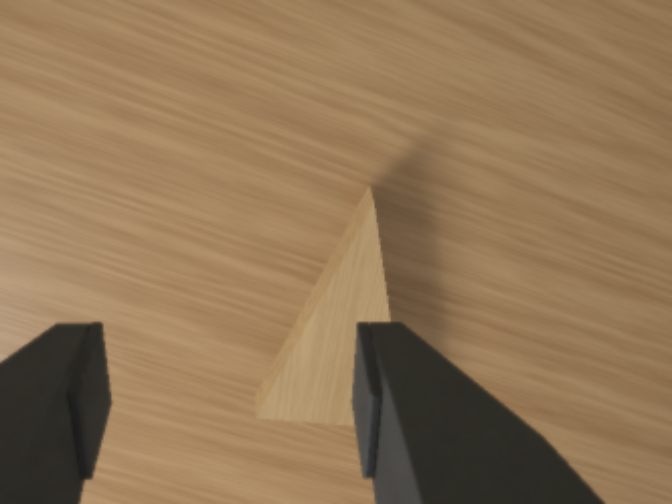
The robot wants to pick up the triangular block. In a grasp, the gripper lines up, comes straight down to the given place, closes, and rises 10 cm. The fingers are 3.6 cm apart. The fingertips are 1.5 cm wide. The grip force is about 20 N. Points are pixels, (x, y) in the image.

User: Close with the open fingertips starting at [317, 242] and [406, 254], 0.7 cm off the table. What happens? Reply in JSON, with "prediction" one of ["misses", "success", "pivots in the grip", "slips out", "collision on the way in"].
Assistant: {"prediction": "success"}
